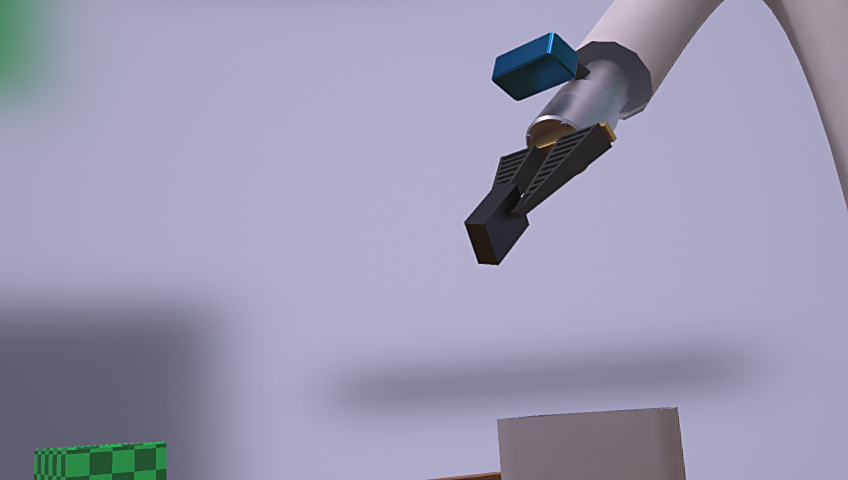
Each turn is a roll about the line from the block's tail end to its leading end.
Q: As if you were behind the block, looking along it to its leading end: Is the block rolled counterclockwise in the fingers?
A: Yes
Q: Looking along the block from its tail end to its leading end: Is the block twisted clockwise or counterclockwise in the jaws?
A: Counterclockwise
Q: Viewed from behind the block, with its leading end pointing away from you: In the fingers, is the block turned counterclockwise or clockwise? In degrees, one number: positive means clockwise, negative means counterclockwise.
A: -17
